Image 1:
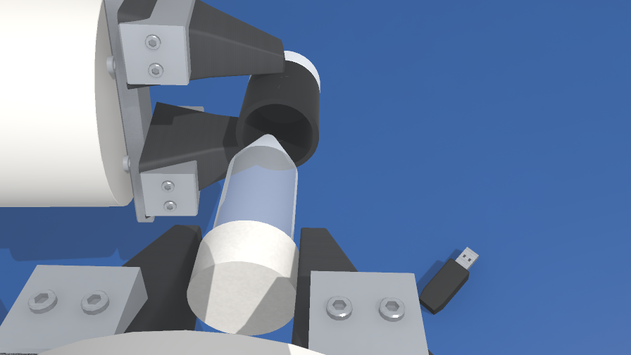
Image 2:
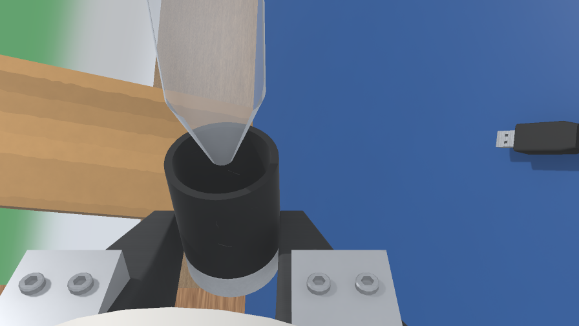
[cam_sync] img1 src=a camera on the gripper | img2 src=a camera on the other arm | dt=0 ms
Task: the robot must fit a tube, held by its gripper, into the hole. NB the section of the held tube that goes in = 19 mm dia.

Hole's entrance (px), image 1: x=277, y=136
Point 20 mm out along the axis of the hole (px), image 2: x=211, y=80
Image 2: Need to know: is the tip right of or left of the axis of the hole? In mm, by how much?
0 mm
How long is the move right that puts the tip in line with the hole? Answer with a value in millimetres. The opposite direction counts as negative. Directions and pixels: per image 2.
0
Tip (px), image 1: x=268, y=141
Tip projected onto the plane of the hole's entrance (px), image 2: x=223, y=165
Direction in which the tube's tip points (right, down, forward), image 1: [0.02, -0.59, 0.80]
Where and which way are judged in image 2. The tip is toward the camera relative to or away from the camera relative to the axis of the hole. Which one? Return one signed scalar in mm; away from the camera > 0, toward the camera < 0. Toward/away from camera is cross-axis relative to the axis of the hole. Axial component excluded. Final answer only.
-3
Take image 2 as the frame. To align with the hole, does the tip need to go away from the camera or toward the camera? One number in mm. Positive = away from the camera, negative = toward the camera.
3
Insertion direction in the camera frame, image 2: [0.00, 0.73, 0.68]
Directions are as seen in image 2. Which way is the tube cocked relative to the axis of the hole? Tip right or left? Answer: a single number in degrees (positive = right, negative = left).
-1.2
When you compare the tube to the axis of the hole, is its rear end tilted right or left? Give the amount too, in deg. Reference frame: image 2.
Right, 1.2 deg
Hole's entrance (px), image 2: x=221, y=157
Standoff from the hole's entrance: 2 mm
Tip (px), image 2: x=222, y=157
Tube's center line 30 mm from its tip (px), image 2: x=209, y=28
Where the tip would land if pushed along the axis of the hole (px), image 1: x=269, y=137
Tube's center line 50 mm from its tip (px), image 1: x=248, y=262
